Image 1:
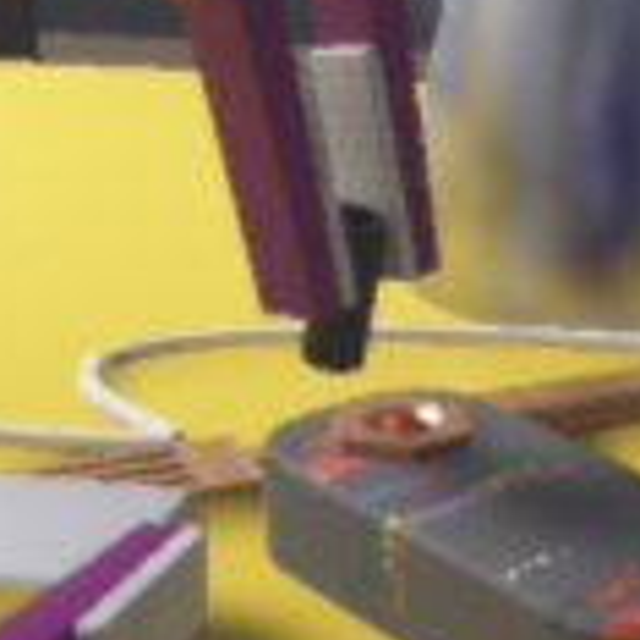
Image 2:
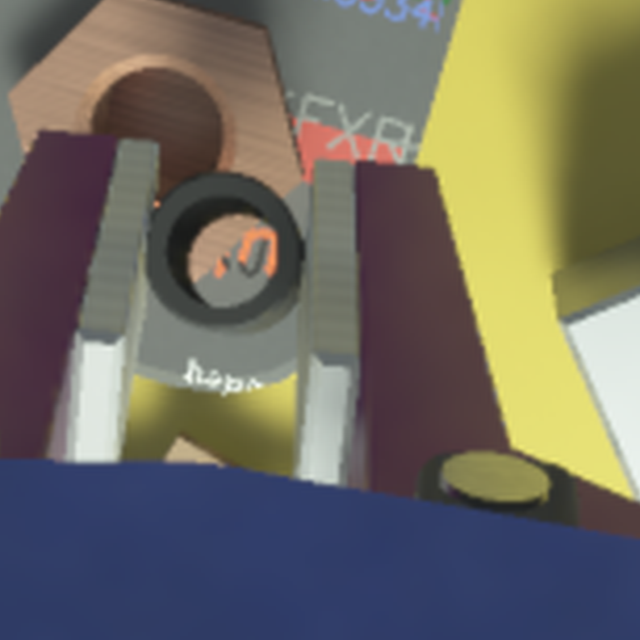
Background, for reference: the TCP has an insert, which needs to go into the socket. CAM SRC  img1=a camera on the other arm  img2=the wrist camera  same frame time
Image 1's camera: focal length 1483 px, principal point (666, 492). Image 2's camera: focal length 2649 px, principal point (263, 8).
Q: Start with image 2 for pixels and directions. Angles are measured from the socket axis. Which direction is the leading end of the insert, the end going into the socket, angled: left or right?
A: left

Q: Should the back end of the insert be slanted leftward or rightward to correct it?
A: It should be slanted leftward.

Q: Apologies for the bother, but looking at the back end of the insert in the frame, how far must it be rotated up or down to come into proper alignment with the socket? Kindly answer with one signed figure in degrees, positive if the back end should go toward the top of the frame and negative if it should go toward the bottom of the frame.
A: -13.9°

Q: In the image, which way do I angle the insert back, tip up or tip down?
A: Tip up

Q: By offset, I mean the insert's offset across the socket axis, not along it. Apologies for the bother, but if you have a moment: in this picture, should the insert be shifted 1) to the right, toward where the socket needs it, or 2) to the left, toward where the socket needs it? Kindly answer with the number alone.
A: 2

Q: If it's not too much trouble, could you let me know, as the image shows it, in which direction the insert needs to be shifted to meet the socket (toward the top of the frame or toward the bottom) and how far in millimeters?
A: Toward the top of the frame, 7 mm

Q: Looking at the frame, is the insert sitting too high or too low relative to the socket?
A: Too low
